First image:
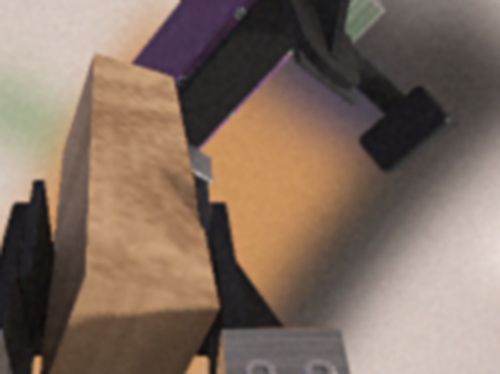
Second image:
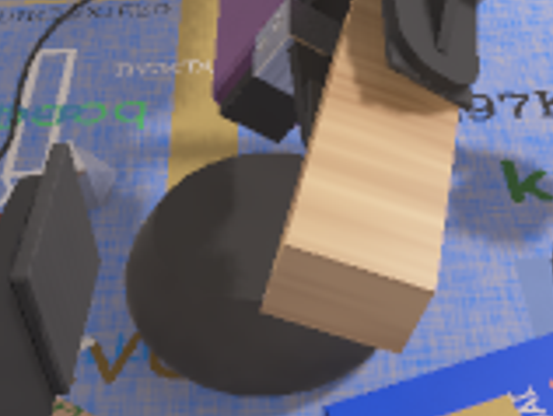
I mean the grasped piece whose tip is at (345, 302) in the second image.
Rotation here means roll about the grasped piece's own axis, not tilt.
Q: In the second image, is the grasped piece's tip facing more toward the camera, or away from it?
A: toward
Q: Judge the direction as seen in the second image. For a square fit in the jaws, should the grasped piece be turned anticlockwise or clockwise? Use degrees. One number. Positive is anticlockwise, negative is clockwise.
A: -19
